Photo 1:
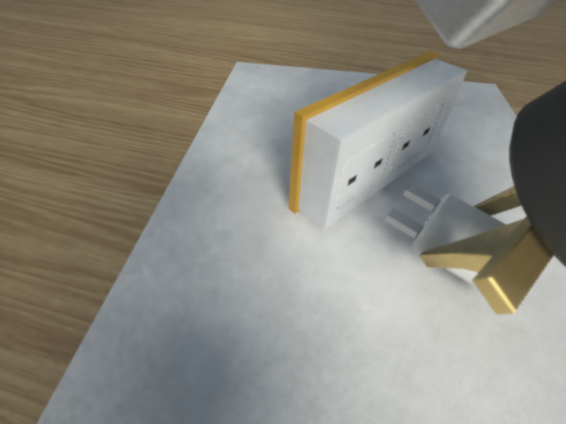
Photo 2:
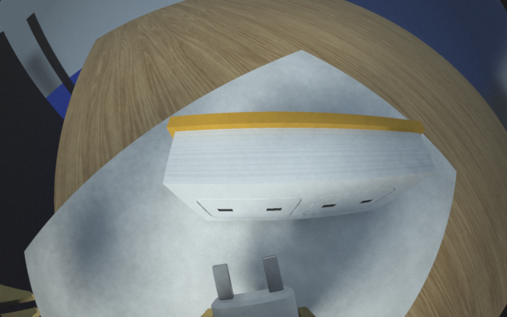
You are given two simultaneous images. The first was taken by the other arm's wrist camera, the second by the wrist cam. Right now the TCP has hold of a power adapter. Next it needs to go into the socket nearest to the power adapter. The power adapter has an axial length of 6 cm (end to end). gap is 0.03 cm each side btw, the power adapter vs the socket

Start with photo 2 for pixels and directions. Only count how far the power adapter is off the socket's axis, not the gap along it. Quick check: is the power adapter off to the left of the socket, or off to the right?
It's off to the left.

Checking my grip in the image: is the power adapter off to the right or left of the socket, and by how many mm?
Left, 2.5 mm

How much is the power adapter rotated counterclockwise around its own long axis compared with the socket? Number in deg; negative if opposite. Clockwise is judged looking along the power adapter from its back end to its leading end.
0

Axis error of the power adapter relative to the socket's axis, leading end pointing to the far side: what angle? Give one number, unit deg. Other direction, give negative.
-6

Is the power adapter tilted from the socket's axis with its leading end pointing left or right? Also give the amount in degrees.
Left, 11°

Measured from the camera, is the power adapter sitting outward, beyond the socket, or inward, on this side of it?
Outward

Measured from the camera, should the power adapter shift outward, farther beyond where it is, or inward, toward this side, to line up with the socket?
Inward

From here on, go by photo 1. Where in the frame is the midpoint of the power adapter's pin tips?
x=397, y=200

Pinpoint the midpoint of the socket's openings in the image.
x=365, y=171

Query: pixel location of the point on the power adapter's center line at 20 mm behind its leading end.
x=435, y=222

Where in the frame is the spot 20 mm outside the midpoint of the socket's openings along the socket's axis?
x=397, y=191

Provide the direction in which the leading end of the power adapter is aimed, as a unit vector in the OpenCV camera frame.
[-0.78, -0.53, 0.33]

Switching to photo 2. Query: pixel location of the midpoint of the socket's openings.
x=249, y=210

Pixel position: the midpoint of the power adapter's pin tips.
x=244, y=261

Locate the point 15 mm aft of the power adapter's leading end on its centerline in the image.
x=250, y=292

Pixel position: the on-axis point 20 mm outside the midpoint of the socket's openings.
x=250, y=254

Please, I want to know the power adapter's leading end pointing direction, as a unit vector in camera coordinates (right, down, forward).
[-0.19, -0.89, 0.41]

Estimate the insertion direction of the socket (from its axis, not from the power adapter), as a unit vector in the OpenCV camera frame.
[-0.01, -0.86, 0.51]

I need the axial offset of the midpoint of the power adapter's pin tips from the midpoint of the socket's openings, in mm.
23.0 mm

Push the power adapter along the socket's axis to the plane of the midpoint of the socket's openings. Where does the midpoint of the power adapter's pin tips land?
x=244, y=211

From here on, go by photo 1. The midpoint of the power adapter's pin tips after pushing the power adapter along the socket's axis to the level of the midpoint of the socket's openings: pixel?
x=361, y=177

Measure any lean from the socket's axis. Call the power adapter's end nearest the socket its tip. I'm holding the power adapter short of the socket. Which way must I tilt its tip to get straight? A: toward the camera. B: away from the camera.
B

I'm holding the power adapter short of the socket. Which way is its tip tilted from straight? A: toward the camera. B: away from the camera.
A
